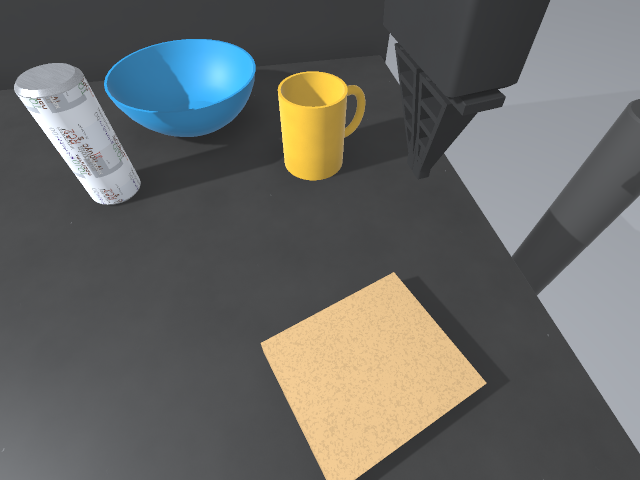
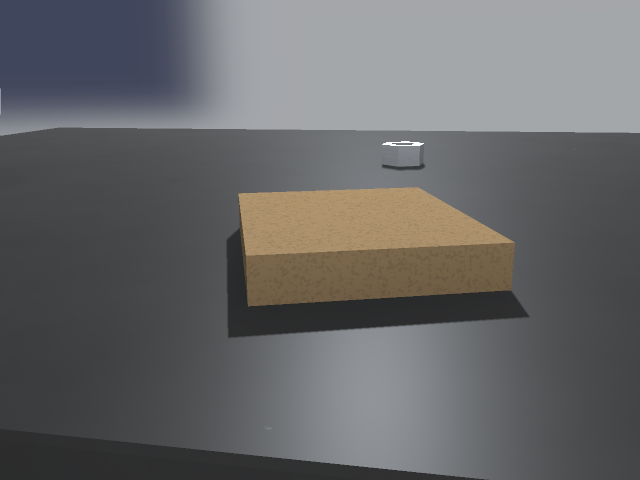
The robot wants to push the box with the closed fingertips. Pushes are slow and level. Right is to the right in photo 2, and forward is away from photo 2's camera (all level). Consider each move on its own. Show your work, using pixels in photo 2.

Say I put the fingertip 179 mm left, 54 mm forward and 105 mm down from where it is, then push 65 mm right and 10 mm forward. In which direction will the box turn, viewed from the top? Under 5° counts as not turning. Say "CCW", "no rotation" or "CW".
Center of mass: (351, 233)
Path: (159, 236) to (296, 230)
The line of the push goes through the center of mass.
That leaves almost no lever to turn it.
Answer: no rotation

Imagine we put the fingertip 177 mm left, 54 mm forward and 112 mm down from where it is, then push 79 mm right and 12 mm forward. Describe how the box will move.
Center of mass: (351, 233)
Path: (164, 250) to (327, 242)
The line of the push goes through the center of mass.
That leaves almost no lever to turn it.
Answer: It slides along with almost no turn.
